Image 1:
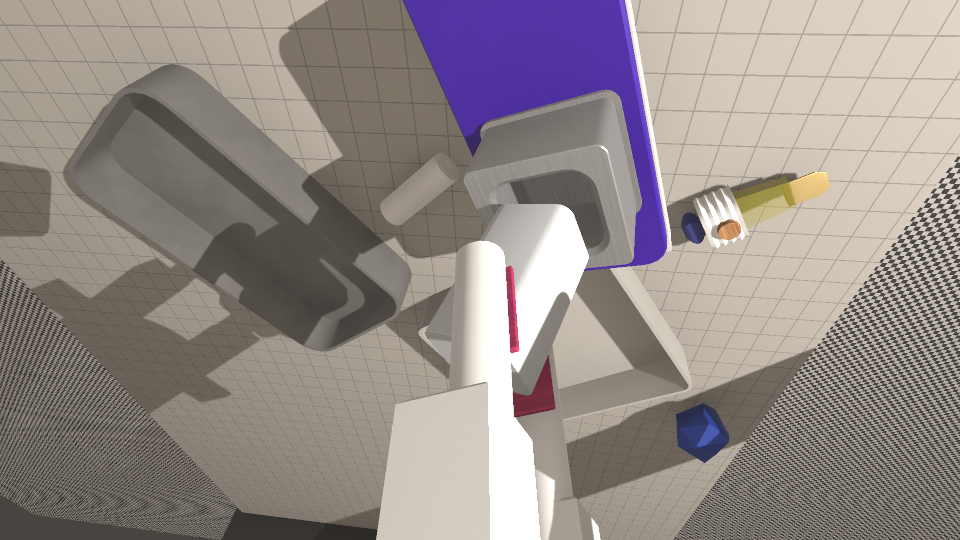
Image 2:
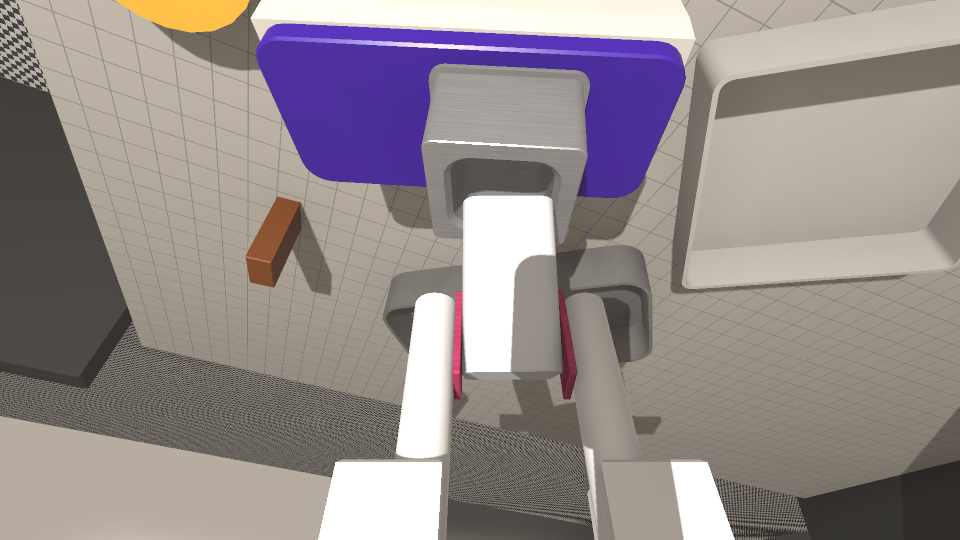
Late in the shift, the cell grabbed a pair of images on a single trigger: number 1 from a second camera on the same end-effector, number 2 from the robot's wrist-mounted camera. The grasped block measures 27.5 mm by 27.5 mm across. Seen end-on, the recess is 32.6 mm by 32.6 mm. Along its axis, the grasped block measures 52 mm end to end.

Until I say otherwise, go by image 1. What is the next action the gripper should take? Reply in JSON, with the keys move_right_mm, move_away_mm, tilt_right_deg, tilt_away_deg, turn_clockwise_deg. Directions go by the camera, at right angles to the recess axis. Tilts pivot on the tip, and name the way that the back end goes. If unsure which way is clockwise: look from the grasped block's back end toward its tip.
{"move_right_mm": 0.7, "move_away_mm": -2.7, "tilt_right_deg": 10, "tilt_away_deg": -11, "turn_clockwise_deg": 0}
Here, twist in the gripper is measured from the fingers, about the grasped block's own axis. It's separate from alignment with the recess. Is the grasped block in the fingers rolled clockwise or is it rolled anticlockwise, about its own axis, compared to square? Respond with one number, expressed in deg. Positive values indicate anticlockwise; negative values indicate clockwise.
0.0
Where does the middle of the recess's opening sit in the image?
[549, 220]
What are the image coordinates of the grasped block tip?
[543, 233]
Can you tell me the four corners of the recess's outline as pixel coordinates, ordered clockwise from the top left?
[488, 189], [585, 170], [608, 250], [520, 260]
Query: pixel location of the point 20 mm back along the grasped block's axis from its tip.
[520, 278]
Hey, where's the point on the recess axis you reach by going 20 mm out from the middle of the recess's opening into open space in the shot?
[539, 260]
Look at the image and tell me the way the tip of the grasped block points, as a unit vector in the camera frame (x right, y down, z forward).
[0.43, -0.75, 0.50]
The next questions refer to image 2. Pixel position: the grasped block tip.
[506, 214]
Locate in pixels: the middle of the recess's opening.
[500, 200]
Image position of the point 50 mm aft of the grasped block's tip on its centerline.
[510, 370]
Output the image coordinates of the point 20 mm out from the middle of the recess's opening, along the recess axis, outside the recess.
[497, 251]
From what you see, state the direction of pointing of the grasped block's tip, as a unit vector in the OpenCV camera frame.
[-0.01, -0.95, 0.30]
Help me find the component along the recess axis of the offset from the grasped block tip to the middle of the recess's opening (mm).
4.2 mm
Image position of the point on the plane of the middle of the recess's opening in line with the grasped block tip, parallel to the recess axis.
[506, 204]
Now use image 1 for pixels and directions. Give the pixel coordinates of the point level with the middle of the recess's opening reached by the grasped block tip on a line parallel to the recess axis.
[545, 226]
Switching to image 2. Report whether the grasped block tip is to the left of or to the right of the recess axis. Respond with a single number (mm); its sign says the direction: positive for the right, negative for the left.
+2.1
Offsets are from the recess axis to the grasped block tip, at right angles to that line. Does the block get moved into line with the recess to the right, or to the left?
left
